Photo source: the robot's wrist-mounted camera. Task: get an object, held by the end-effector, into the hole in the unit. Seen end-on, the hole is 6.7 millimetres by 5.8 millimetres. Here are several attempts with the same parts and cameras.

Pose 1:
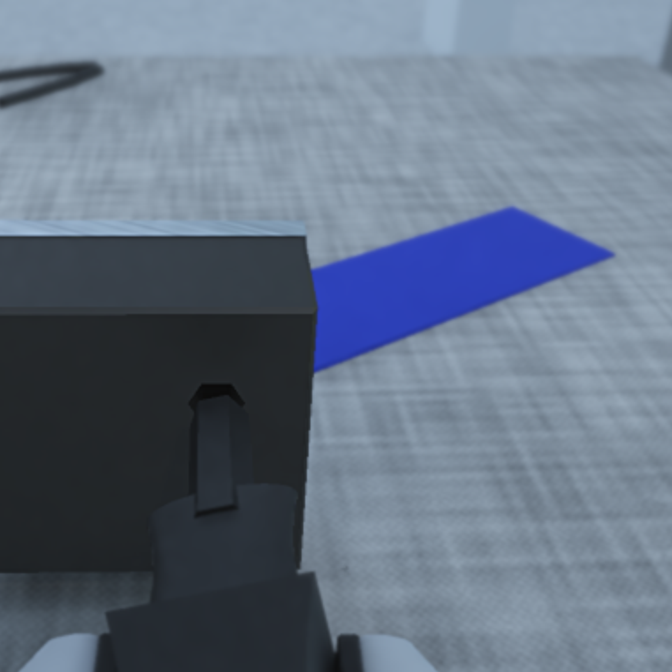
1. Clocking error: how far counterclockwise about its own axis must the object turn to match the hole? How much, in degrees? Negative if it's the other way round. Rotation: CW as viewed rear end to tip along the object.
-13
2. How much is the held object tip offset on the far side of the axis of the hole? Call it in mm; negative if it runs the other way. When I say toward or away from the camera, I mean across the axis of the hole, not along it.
-3.6
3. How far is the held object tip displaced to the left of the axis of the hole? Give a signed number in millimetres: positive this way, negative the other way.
-0.3
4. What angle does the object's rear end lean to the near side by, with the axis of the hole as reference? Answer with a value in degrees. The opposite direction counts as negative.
4
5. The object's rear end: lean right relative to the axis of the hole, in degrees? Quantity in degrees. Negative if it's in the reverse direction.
1

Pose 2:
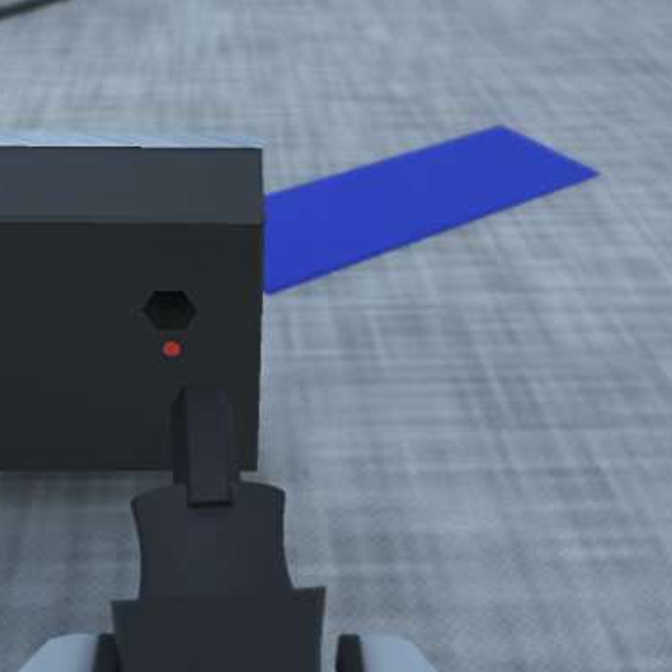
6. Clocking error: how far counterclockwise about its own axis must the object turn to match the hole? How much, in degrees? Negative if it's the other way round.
0
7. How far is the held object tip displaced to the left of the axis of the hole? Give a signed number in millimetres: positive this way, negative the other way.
-4.2
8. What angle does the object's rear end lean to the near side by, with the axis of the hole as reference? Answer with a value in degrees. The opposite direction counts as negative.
5
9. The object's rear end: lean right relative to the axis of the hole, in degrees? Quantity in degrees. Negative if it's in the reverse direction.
4

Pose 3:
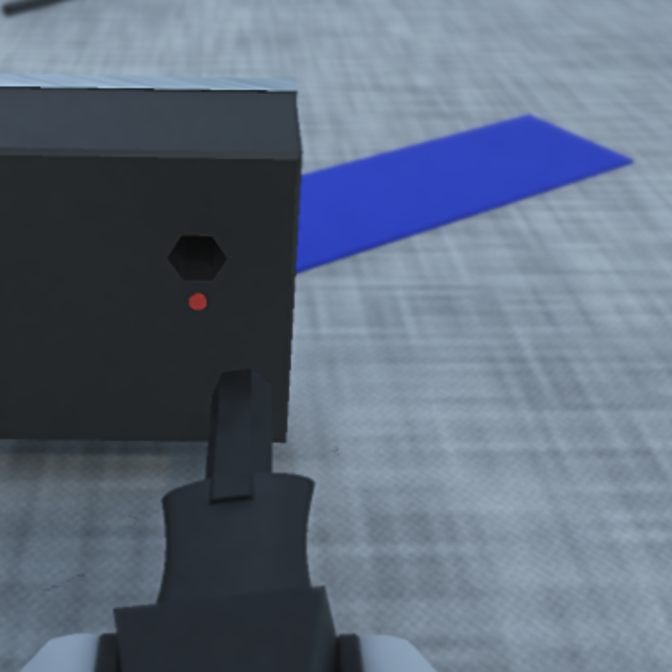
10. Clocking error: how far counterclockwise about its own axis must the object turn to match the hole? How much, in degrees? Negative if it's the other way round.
-12
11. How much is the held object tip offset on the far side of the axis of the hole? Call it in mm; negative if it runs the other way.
7.9
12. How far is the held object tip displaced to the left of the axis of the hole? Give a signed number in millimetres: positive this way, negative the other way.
-5.5
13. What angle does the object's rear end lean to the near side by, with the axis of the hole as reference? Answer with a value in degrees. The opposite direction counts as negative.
0
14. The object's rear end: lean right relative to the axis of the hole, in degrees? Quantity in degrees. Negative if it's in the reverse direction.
-1

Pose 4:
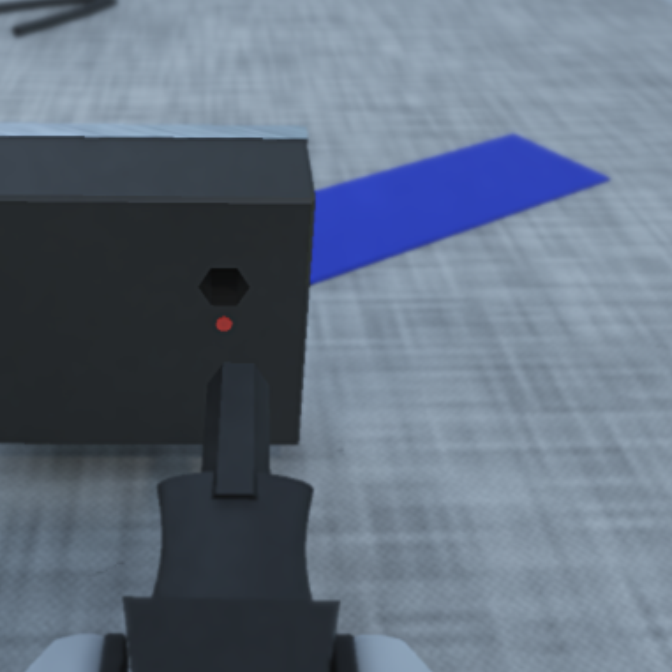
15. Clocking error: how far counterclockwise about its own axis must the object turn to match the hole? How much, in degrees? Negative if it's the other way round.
0
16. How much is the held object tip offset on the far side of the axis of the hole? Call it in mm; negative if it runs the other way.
-3.8
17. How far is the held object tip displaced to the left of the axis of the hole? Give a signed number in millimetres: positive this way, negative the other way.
-1.7
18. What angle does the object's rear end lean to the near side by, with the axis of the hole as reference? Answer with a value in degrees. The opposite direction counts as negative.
-2
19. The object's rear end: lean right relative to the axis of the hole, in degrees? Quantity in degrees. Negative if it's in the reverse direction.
-1

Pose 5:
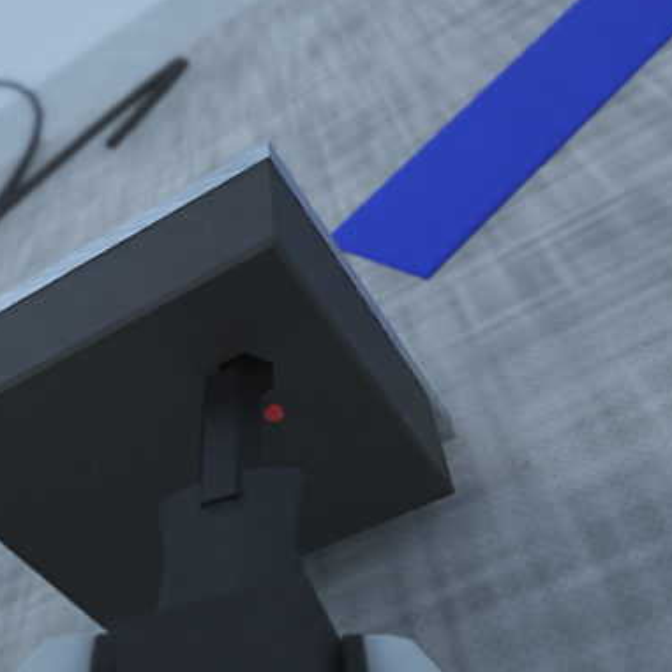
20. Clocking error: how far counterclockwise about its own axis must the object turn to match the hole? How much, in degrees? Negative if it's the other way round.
12
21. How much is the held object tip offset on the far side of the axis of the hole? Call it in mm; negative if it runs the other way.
1.0
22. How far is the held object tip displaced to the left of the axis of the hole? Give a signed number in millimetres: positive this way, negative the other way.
1.6
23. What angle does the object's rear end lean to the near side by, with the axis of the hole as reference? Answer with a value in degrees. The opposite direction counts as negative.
0
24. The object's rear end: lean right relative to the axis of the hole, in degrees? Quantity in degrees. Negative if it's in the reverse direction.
0
